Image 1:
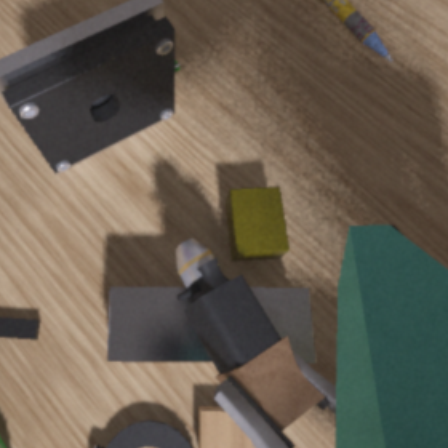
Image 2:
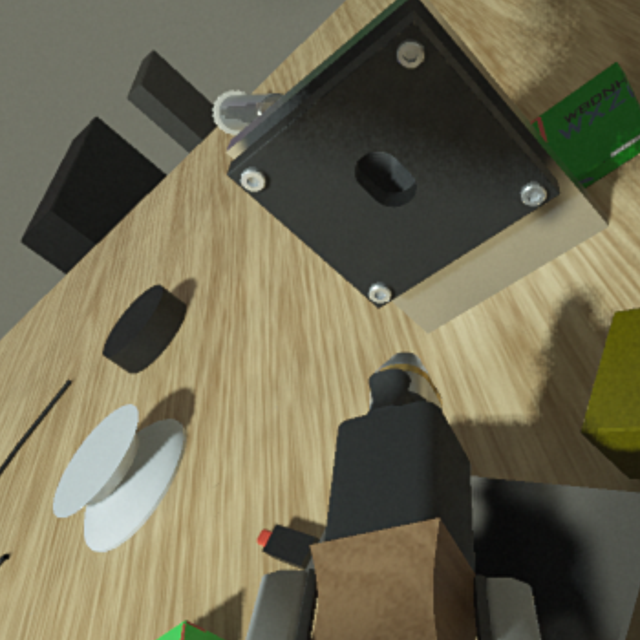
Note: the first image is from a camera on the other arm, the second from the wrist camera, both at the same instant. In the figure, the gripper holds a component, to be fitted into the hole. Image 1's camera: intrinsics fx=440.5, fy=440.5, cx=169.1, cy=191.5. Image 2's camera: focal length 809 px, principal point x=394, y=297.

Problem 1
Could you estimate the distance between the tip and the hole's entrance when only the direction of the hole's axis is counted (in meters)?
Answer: 0.0659 m
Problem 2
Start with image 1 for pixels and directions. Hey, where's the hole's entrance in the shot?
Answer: x=105, y=108
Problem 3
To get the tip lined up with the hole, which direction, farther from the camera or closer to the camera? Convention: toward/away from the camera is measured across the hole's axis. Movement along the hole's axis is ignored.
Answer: Closer
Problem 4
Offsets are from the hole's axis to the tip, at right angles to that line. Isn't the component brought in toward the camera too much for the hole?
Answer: No
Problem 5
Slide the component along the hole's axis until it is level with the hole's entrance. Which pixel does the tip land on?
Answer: x=111, y=118
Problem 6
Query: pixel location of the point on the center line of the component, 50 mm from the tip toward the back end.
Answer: x=251, y=359
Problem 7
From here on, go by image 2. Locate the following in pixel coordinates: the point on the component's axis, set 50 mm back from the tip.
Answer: x=400, y=574
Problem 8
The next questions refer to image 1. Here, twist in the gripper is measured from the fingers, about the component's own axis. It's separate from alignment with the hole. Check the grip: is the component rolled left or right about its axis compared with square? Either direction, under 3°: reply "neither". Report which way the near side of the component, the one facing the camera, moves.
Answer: Left
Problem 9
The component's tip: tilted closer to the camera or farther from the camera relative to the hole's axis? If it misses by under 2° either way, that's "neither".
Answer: neither
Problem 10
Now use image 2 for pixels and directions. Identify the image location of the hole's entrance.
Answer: x=385, y=180
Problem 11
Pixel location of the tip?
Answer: x=408, y=368
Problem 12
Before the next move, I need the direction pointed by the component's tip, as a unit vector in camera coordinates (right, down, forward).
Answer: [0.04, -0.64, 0.77]
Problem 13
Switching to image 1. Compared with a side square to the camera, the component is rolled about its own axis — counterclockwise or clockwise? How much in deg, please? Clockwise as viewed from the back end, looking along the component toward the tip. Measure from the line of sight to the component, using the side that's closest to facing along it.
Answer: Clockwise, 25°
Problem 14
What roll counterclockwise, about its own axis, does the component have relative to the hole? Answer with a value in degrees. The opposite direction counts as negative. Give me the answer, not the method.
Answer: -18
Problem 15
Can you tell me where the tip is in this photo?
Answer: x=184, y=244
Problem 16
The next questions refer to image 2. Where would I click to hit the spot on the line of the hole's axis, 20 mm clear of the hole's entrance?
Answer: x=382, y=221
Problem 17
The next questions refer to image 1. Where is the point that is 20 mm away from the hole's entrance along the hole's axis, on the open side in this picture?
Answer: x=126, y=146
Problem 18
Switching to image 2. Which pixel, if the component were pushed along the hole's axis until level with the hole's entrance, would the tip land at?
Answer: x=412, y=200
